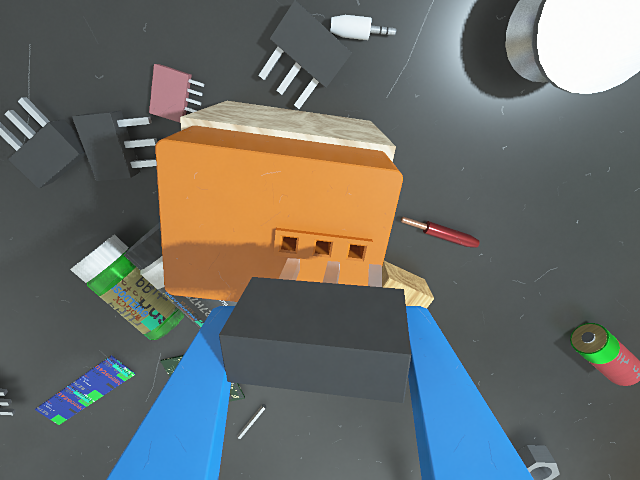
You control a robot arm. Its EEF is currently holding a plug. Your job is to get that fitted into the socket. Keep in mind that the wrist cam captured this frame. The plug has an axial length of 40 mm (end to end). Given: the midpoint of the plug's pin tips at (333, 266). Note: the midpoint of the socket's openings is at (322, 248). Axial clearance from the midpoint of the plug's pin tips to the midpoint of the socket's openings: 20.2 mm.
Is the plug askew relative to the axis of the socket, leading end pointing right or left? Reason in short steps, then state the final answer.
Leading end at (333, 266)
30 mm back along its center line: (318, 336)
If it were straight, that would be at (338, 335)
The difference has a component of 20.1 px left
At about 4.54 px/mm, that's 20.1 / 4.54 = 4.4 mm
Its back end leans asin(4.4 / 30) = 8° that way, so its leading end points right
So: Right

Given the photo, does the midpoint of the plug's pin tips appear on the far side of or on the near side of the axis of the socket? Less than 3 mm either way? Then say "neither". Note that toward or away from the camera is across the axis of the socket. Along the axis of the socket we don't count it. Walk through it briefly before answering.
Leading end at (333, 266), socket at (322, 248)
Gap along the axis ≈ 20.2 mm
Pushed straight in, it lands at (331, 237)
Its miss has a component of 10.9 px to the near side
Scale that way ≈ 2.57 px/mm
Offset = 10.9 / 2.57 = 4.2 mm
So: Near side

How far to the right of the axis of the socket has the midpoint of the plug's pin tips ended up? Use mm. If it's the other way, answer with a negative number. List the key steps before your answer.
Leading end at (333, 266), socket at (322, 248)
Gap along the axis ≈ 20.2 mm
Pushed straight in, it lands at (331, 237)
Its miss has a component of 9.5 px right
Scale that way ≈ 2.87 px/mm
Offset = 9.5 / 2.87 = 3.3 mm
So: +3.3

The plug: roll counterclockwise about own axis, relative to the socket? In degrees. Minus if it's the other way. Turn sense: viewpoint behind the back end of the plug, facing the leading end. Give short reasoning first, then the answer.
Across its leading end, its midline runs from (288, 263) to (381, 270)
Matched to the socket, that would run from (288, 258) to (380, 275)
So it's rolled about 8° counterclockwise
So: +8

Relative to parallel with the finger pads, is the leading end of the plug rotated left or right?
Right

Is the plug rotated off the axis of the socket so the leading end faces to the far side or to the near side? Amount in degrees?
Near side, 1°

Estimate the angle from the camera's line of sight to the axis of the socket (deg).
27°
